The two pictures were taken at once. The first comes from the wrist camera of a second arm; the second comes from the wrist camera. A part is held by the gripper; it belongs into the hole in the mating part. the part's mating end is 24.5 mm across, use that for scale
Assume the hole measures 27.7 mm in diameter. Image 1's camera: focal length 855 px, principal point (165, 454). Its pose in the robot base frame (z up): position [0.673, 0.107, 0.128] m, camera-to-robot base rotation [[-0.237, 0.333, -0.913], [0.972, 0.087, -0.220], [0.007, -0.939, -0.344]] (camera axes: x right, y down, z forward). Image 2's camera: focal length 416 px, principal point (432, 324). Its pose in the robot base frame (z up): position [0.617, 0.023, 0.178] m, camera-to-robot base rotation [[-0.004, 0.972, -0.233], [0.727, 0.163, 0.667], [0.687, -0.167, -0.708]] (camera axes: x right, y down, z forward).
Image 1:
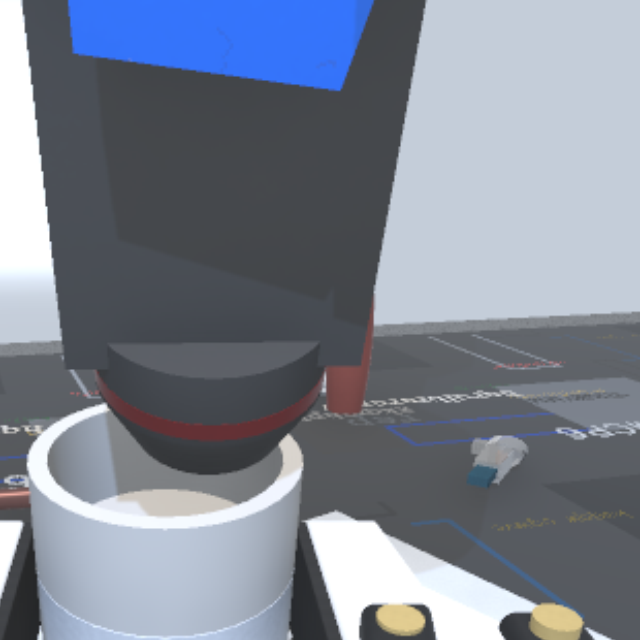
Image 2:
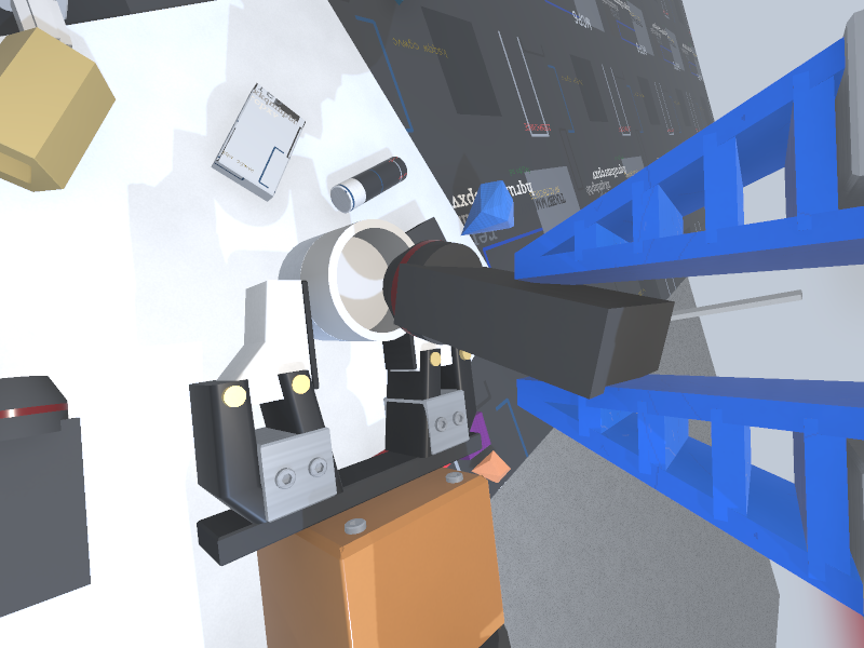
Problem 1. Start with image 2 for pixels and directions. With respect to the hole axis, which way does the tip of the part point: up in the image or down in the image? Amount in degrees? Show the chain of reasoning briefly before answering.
Tip at (408, 283)
50 mm back along its center line: (585, 330)
If it were straight, that would be at (592, 257)
The difference has a component of 71.2 px down in the image
At about 5.54 px/mm, that's 71.2 / 5.54 = 12.9 mm
Its rear end leans asin(12.9 / 50) = 15° that way, so its tip points up in the image
Final answer: 15° up
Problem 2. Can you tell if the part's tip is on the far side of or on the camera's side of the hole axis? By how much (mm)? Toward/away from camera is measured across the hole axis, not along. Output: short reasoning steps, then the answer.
Image 2: tip at (408, 283), hole at (382, 280)
Image 1: tip at (207, 423), hole at (165, 453)
Let g be the gap along the axis, d the offset away from image 2's camera, and s the offset downward in image 2
s ≈ 1.9 mm
In image 2 it looks 6.5 mm out along the axis: 0.62 g + 0.79 d - 0.01 s = 6.5
In image 1 it looks 3.5 mm out along the axis: 0.88 g + 0.05 d - 0.47 s = 3.5
Solving: g = 4.7 mm, d = 4.5 mm
Final answer: 4.5 mm to the far side
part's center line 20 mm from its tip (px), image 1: (211, 269)
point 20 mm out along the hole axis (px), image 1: (165, 288)
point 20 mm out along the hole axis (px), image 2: (435, 271)
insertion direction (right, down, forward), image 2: [-0.70, 0.02, 0.71]
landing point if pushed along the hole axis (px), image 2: (396, 285)
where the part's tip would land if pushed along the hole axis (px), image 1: (206, 459)
